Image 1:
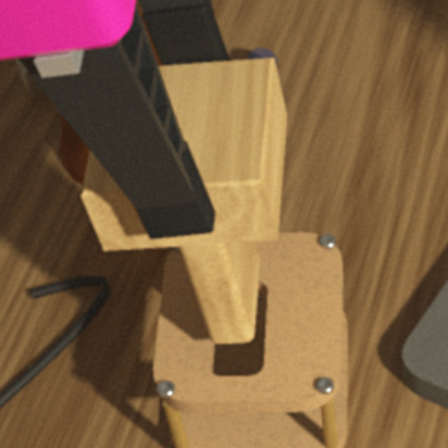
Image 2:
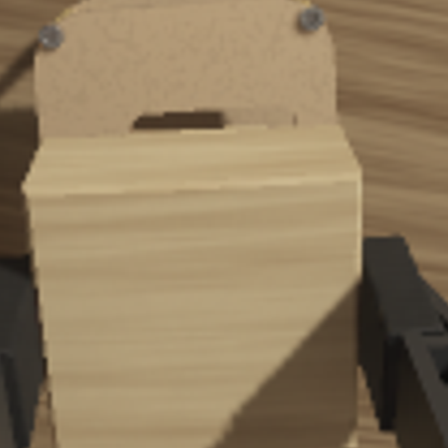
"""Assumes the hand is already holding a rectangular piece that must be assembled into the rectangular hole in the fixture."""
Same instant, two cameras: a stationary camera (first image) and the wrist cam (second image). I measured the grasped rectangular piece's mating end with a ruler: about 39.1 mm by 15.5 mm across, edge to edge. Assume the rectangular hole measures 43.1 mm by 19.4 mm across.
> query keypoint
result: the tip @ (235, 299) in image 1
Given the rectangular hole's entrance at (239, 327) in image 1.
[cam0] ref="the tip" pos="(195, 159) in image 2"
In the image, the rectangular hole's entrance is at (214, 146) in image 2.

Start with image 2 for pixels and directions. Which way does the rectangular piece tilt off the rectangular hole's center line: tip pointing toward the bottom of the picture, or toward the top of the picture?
up

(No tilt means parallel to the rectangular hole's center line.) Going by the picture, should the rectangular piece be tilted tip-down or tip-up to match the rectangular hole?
tip-down

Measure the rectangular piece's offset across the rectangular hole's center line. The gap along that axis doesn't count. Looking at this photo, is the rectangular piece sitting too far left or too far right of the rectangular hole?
It's sitting too far left.

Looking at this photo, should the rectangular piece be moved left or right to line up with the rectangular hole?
It should be moved right.

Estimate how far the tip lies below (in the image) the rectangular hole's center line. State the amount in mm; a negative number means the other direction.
0.7

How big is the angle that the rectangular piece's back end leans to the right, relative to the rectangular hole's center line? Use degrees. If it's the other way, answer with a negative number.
0

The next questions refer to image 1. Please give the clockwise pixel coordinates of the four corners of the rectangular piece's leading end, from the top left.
(219, 259), (260, 256), (253, 341), (209, 344)

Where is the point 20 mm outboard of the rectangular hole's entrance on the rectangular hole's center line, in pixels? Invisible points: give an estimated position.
(232, 293)

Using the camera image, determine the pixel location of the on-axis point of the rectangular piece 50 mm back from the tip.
(205, 204)

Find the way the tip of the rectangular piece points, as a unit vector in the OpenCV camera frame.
[0.10, 0.58, 0.81]

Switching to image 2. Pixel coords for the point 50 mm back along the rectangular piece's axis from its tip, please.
(197, 243)

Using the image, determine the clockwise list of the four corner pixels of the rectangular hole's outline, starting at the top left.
(128, 115), (294, 103), (298, 175), (134, 187)

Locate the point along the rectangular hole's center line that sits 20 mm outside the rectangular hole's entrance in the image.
(216, 167)

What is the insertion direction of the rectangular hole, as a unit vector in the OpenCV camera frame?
[0.02, -0.13, 0.99]

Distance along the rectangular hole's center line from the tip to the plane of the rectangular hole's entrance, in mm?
10.1 mm

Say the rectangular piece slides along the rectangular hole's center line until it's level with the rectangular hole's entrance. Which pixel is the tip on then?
(194, 148)

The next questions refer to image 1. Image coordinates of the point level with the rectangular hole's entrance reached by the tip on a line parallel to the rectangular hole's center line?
(239, 316)

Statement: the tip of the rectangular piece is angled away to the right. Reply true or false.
true

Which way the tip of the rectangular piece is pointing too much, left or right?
It points too much to the right.

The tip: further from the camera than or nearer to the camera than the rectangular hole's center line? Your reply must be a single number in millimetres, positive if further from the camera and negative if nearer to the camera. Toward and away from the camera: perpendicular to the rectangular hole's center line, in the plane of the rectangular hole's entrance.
5.0

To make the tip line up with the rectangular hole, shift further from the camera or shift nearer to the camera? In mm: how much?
nearer, 5.0 mm
